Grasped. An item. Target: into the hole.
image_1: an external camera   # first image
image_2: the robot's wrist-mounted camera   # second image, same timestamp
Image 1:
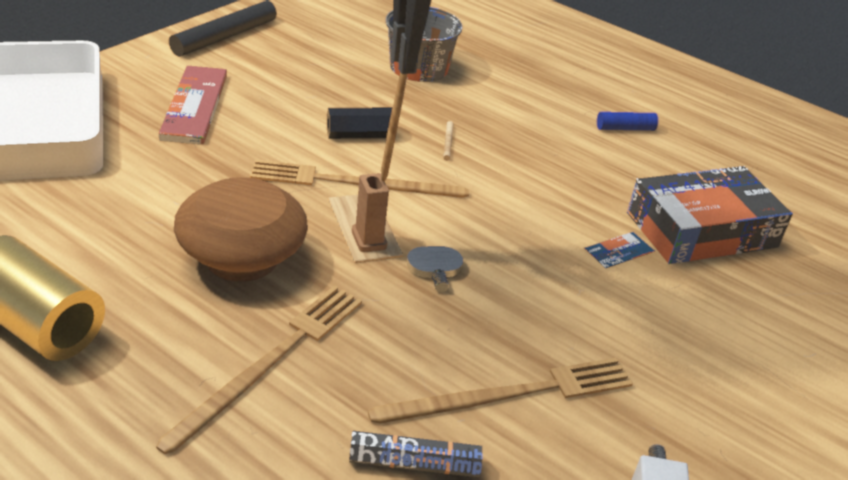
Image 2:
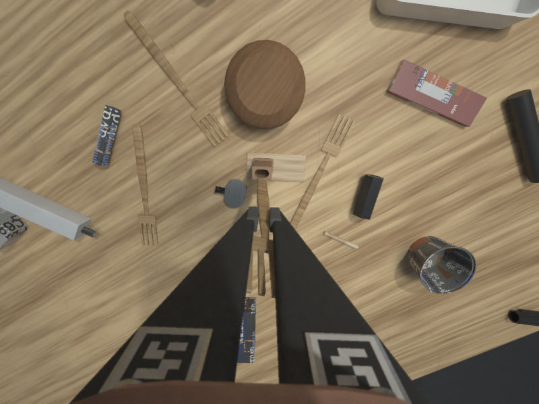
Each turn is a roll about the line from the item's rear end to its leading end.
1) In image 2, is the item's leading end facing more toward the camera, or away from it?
away
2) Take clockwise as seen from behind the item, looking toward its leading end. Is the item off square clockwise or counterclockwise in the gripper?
clockwise
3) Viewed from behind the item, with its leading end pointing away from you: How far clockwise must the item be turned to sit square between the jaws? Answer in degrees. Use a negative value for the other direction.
-14
